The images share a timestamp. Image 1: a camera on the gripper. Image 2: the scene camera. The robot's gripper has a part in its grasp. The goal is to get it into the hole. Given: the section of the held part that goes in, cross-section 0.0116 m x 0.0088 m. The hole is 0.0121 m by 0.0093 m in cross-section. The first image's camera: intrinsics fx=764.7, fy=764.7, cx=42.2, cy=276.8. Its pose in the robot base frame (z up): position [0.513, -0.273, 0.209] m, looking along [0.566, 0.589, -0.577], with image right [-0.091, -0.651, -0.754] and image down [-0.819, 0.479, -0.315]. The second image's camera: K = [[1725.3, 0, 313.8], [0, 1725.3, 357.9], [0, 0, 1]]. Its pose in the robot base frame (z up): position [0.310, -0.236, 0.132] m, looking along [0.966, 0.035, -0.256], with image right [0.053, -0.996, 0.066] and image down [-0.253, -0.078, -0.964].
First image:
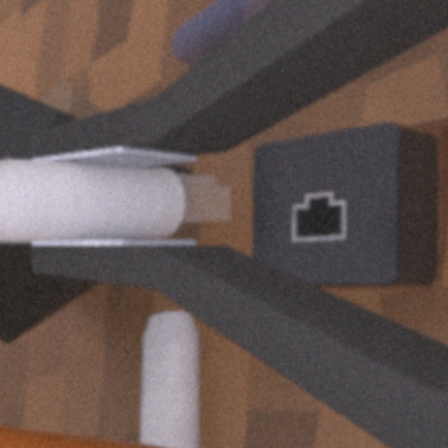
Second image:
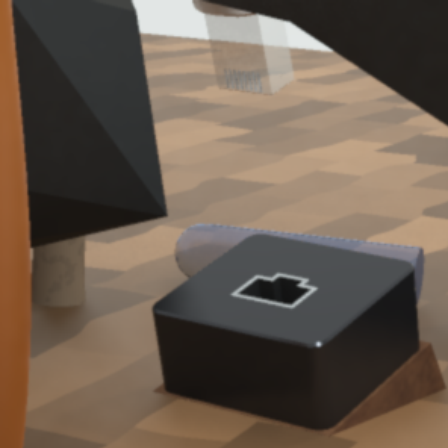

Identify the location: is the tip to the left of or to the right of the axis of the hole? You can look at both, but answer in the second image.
right
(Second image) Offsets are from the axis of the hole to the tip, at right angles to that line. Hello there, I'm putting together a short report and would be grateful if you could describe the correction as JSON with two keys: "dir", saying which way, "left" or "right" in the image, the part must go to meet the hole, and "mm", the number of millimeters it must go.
{"dir": "left", "mm": 1.1}
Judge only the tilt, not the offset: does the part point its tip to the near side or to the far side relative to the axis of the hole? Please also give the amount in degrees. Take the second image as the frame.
far side, 2°
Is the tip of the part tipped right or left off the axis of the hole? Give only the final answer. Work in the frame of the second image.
right
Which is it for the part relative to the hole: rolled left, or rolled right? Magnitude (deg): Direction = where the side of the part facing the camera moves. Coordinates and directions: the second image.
left, 2°
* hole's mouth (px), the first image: (318, 221)
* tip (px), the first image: (208, 204)
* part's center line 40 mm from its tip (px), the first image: (46, 202)
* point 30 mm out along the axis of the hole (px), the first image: (236, 211)
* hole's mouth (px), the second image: (274, 291)
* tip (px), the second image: (256, 84)
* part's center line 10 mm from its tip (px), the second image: (246, 30)
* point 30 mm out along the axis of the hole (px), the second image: (256, 139)
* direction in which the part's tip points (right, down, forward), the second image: [0.15, 0.84, 0.52]
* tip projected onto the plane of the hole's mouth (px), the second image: (280, 291)
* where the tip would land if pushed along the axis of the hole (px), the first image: (322, 219)
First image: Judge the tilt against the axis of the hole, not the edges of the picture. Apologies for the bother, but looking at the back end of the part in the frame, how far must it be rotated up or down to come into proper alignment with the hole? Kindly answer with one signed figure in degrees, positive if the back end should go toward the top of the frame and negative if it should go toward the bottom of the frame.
+4°
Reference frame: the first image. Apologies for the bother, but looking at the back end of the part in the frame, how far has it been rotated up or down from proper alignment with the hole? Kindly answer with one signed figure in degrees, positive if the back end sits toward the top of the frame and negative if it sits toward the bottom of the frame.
-4°
